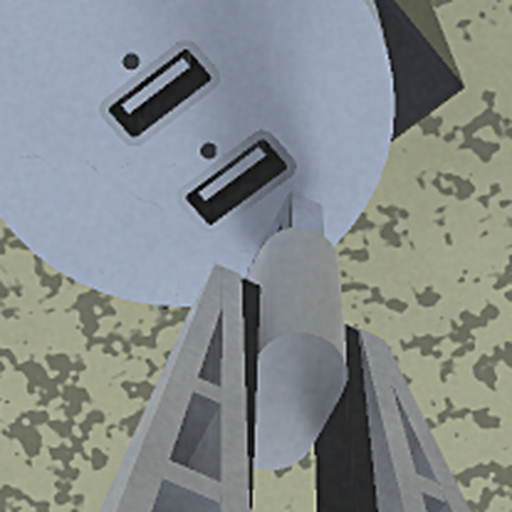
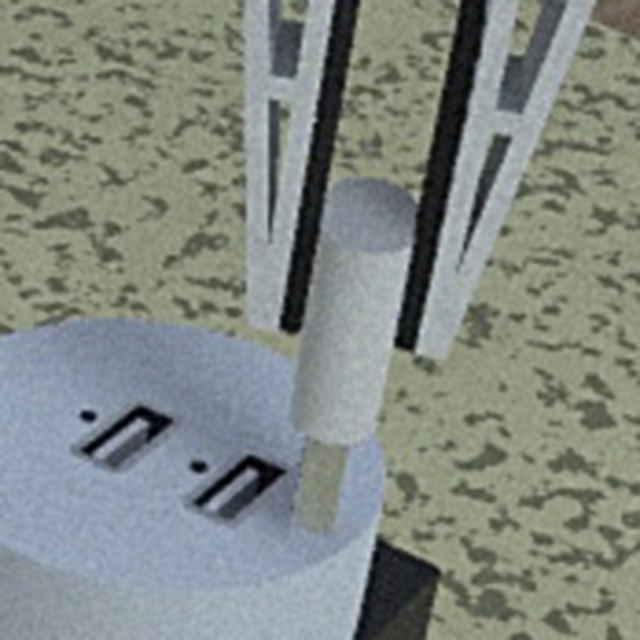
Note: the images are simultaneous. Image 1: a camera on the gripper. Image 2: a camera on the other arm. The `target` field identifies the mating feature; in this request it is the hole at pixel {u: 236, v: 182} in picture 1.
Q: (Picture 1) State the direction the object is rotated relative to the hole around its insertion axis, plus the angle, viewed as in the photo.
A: counterclockwise, 25°

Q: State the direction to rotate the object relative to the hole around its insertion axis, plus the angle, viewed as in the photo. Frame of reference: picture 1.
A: clockwise, 25°

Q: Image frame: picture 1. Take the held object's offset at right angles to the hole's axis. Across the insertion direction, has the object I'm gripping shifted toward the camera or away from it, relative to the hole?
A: It has shifted away from the camera.

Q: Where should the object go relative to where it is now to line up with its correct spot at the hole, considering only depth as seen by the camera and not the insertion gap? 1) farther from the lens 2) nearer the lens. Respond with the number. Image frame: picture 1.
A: 2

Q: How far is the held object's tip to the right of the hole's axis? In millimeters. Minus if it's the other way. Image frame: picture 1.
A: +6.2

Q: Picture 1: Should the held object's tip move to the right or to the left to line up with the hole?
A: left
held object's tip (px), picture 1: [285, 237]
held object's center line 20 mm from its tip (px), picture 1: [285, 323]
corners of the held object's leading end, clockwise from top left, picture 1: [290, 189], [323, 204], [279, 285], [247, 270]
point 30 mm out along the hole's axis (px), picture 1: [225, 306]
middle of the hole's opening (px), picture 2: [239, 487]
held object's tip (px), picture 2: [315, 500]
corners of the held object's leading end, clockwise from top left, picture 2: [299, 466], [339, 472], [331, 536], [289, 529]
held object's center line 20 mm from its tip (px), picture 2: [345, 340]
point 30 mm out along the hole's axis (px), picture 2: [280, 244]
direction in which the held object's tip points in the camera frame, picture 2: [-0.08, 0.78, 0.62]
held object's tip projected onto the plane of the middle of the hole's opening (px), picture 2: [312, 516]
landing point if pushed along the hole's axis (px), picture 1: [285, 230]

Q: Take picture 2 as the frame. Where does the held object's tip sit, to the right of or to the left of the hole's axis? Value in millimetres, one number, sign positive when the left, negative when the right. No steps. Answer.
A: -8.2

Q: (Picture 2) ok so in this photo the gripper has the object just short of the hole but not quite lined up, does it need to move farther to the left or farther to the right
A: farther to the left
